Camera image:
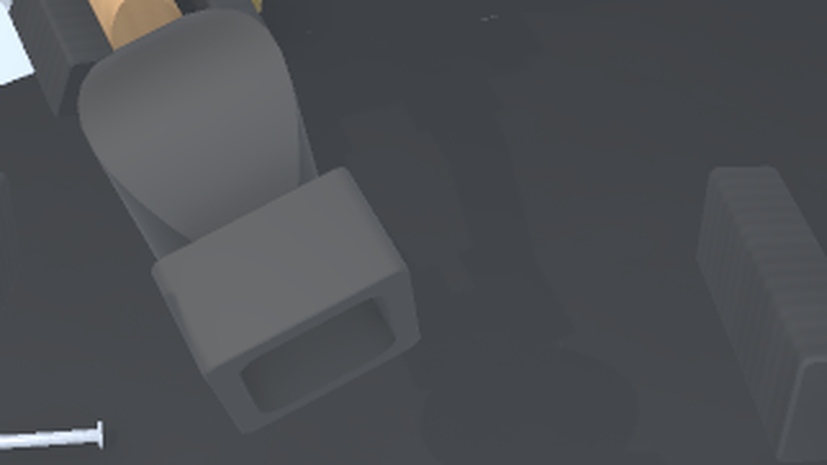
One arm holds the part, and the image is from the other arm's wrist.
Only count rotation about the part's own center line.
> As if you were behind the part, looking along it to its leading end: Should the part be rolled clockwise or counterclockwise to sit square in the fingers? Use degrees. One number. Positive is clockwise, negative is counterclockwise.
-30
